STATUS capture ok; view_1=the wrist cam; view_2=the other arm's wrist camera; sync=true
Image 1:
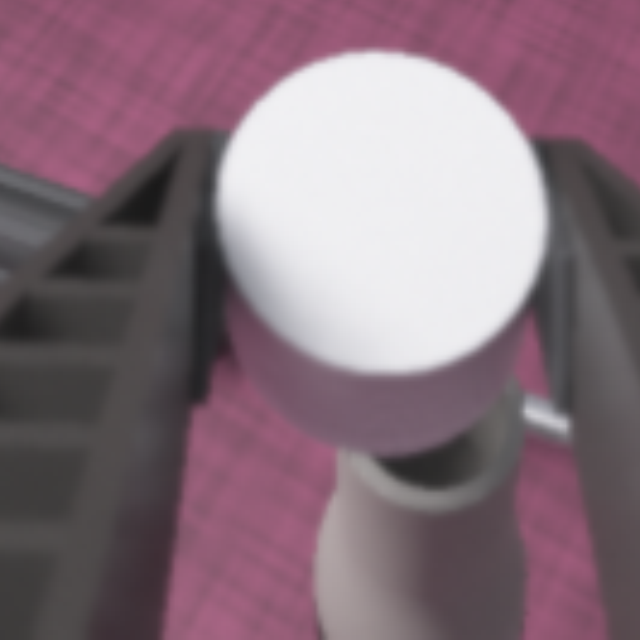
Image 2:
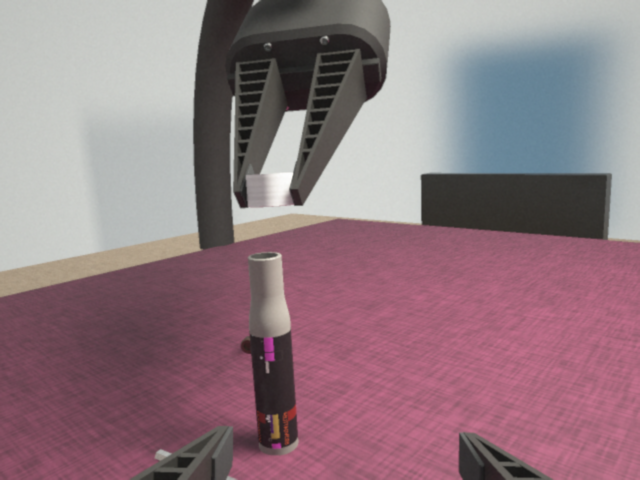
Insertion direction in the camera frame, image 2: [0.05, 0.98, 0.19]
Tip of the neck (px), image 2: (264, 255)
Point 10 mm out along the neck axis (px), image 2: (263, 235)
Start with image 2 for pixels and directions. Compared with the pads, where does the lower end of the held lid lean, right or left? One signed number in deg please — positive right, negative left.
0.0
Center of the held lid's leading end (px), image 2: (272, 205)
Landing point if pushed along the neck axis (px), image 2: (275, 254)
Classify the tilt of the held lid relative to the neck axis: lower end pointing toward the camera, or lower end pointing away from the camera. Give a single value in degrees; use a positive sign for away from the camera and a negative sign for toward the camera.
-3.8
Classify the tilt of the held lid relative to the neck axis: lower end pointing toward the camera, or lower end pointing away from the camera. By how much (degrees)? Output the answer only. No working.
Toward, 3.8 degrees
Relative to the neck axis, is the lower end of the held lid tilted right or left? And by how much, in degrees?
Left, 0.4 degrees
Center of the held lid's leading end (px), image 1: (375, 294)
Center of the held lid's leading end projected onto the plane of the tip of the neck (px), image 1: (373, 438)
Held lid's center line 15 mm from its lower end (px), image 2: (270, 174)
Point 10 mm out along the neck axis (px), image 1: (433, 350)
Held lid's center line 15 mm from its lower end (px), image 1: (380, 202)
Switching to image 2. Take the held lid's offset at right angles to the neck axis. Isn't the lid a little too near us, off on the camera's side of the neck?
No
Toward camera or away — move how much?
1 mm toward the camera.
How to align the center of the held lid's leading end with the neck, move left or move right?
Left
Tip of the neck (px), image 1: (430, 407)
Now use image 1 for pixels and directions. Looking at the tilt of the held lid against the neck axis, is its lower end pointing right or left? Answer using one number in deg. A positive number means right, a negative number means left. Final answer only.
-1.1
